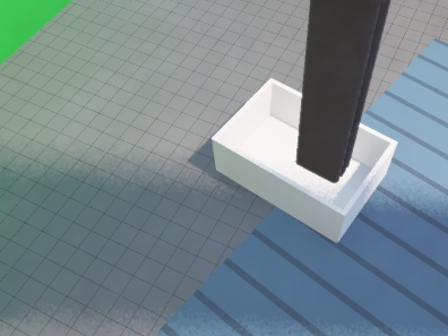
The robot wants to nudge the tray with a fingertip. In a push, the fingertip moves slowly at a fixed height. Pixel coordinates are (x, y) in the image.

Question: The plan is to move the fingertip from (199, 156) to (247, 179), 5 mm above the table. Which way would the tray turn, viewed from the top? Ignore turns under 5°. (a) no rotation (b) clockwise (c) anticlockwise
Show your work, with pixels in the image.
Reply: In the image, it goes mostly right.
The center of mass is at (302, 160). Projected to the push's height, it's at (301, 168).
The push's line passes below the center of mass.
Pushing right, below the center of mass, turns it counterclockwise.
Answer: c
